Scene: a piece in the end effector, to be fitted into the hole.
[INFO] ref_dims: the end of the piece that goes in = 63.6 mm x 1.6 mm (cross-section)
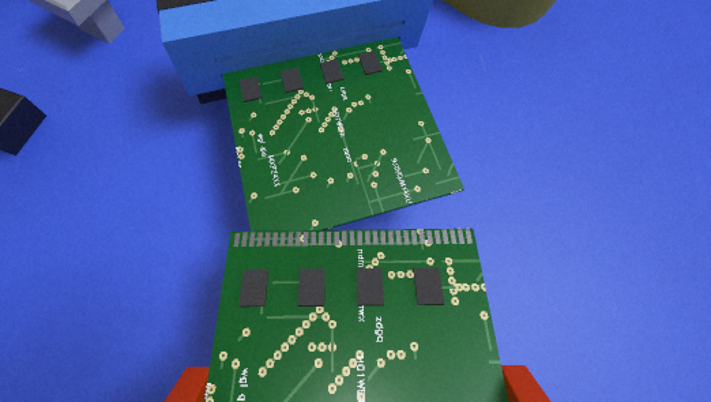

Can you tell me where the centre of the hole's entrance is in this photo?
(313, 41)

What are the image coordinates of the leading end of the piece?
(351, 230)

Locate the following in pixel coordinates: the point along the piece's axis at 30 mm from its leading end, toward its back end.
(354, 366)

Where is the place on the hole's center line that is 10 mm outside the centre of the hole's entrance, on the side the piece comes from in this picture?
(321, 65)

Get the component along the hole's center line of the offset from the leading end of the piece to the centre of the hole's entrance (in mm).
62.0 mm

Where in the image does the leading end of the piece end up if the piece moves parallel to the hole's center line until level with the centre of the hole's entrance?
(297, 44)

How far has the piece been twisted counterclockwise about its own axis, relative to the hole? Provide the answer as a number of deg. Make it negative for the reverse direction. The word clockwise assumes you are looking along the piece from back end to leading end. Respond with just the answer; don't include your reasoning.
3

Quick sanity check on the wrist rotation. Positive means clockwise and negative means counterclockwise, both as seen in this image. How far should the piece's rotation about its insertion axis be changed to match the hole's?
3°

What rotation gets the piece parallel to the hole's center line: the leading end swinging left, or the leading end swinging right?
left

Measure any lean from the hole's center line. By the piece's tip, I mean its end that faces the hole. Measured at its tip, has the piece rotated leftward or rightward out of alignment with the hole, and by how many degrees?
Rightward, 14°

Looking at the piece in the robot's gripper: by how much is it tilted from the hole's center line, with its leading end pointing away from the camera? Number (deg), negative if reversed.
11

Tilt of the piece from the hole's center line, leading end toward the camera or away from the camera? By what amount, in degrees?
away, 11 degrees
